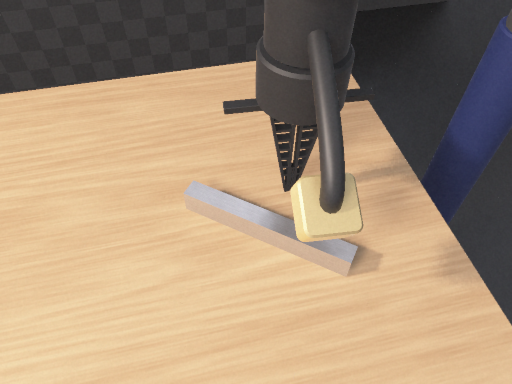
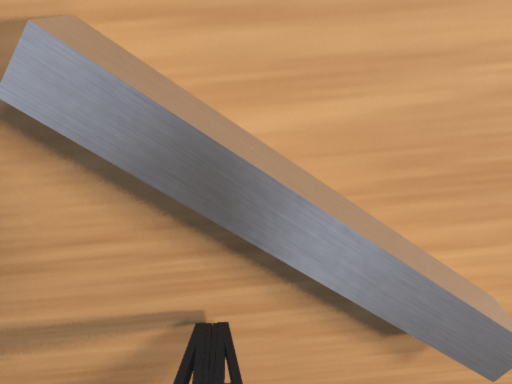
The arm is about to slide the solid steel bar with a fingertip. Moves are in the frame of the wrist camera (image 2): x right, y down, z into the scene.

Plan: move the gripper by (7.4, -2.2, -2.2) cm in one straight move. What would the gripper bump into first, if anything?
The solid steel bar

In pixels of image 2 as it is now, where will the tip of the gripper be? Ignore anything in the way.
(462, 276)

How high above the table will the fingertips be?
2.0 cm
